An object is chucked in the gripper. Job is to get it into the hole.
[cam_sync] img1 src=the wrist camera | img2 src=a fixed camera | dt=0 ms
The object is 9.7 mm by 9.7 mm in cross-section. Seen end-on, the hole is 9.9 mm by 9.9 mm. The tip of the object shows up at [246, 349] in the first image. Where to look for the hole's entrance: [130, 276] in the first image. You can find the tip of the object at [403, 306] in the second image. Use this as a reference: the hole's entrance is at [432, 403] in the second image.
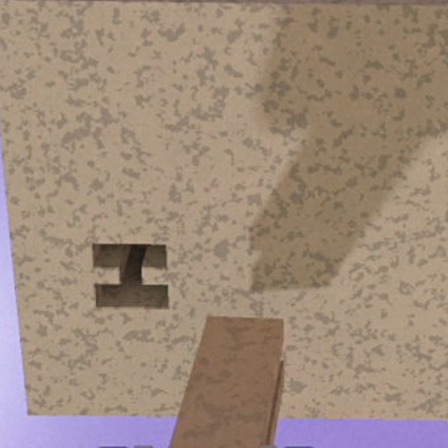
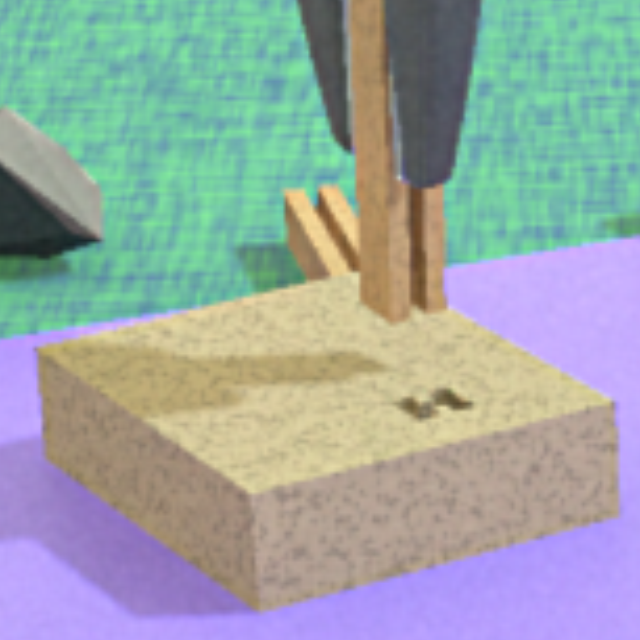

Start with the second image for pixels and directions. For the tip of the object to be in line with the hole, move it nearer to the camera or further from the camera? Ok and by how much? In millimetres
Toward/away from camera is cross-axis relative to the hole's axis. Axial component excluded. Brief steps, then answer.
The second image: tip at [403, 306], hole at [432, 403]
The first image: tip at [246, 349], hole at [130, 276]
Let g be the gap along the axis, d the offset away from the second image's camera, and s the offset to the right in the second image
s ≈ -3.6 mm
In the second image it looks 15.0 mm out along the axis: 0.93 g + 0.36 d = 15.0
In the first image it looks 16.8 mm across the axis (right is positive): 0.98 d - 0.21 s = 16.8
Solving: g = 9.8 mm, d = 16.4 mm
Answer: 16.4 mm nearer
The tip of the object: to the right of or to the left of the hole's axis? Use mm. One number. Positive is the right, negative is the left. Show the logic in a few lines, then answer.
Tip at [403, 306], hole at [432, 403]
Gap along the axis ≈ 9.7 mm
Pushed straight in, it lands at [406, 365]
Its miss has a component of 23.2 px to the left
Scale that way ≈ 6.54 px/mm
Offset = 23.2 / 6.54 = 3.5 mm
Answer: -3.5
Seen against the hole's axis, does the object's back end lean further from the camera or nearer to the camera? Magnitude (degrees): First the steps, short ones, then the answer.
If it were straight, the object would be seen about 70° from end-on
It's seen about 66° from end-on
Its back end leans 70 - 66 = 4° nearer to the camera, so its tip points further from the camera
Answer: 4° nearer
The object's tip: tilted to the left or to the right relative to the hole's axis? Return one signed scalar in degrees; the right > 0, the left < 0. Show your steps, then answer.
Tip at [403, 306]
10 mm back along its center line: [401, 246]
If it were straight, that would be at [400, 244]
The difference has a component of 1.4 px to the right
At about 6.56 px/mm, that's 1.4 / 6.56 = 0.2 mm
Its back end leans asin(0.2 / 10) = 1° that way, so its tip points to the left
Answer: -1
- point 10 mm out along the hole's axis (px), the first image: [118, 319]
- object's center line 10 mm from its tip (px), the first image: [235, 398]
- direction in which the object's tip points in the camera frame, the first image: [0.07, -0.36, 0.93]
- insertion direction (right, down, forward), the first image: [0.00, -0.38, 0.93]
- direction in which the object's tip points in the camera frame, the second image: [0.01, 0.86, 0.52]
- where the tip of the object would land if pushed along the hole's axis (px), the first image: [250, 307]
